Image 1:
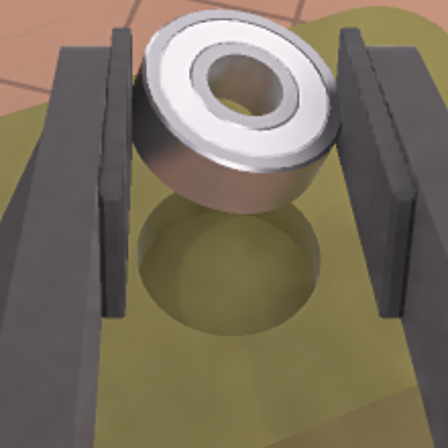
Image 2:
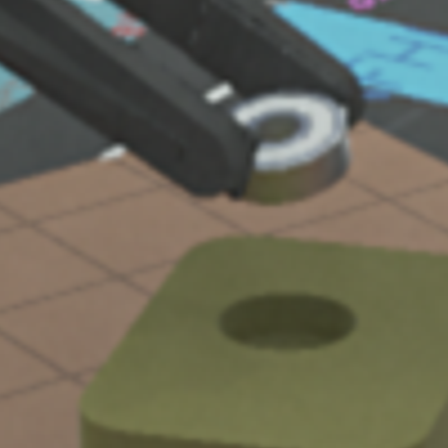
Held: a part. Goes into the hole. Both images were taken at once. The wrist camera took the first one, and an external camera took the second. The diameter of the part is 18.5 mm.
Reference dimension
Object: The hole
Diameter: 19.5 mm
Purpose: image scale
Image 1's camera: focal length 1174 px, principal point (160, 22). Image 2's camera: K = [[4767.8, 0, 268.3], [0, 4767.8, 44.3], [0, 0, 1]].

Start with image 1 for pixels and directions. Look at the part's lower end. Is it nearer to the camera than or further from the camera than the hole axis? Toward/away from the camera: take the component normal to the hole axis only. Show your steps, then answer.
Image 1: bottom at (224, 128), hole at (228, 253)
Image 2: bottom at (284, 166), hole at (287, 321)
Let g be the gap along the axis, d the offset away from image 1's camera, and s the offset to the right in image 1
s ≈ -1.2 mm
In image 1 it looks 11.2 mm out along the axis: 0.55 g + 0.84 d + 0.01 s = 11.2
In image 2 it looks 21.2 mm out along the axis: 0.91 g - 0.28 d - 0.3 s = 21.2
Solving: g = 22.5 mm, d = -1.4 mm
Final answer: Nearer
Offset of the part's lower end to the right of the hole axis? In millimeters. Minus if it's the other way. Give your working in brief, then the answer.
Bottom at (224, 128), hole at (228, 253)
Gap along the axis ≈ 22.5 mm
Pushed straight in, it lands at (216, 263)
Its miss has a component of 11.2 px to the left
Scale that way ≈ 9.49 px/mm
Offset = 11.2 / 9.49 = 1.2 mm
Final answer: -1.2
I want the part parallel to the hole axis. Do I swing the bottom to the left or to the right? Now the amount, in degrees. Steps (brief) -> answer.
Bottom at (224, 128)
10 mm back along its center line: (258, 57)
If it were straight, that would be at (229, 54)
The difference has a component of 29.0 px to the right
At about 11.73 px/mm, that's 29.0 / 11.73 = 2.5 mm
Its upper end leans asin(2.5 / 10) = 14° that way, so its bottom points to the left
Final answer: Right, 14°
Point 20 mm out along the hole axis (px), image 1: (237, 134)
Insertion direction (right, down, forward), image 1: [0.00, 0.70, 0.72]
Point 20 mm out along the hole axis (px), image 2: (286, 188)
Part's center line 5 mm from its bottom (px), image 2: (278, 136)
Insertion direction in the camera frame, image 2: [0.01, 0.93, 0.36]
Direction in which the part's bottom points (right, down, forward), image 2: [0.16, 0.83, 0.53]
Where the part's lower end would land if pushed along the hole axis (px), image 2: (285, 316)
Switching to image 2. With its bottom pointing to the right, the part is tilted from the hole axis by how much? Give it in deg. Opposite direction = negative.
9
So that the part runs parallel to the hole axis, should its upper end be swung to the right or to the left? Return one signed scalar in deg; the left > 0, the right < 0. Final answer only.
-9
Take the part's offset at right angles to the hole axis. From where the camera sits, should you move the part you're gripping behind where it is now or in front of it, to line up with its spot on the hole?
In front
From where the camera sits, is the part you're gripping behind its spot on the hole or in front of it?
Behind
